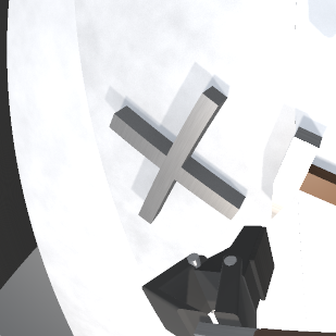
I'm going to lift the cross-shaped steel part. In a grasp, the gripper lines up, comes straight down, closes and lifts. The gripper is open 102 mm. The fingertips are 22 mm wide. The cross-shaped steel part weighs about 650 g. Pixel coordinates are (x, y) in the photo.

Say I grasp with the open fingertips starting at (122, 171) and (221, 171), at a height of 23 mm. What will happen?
The fingers miss it, and close on air.
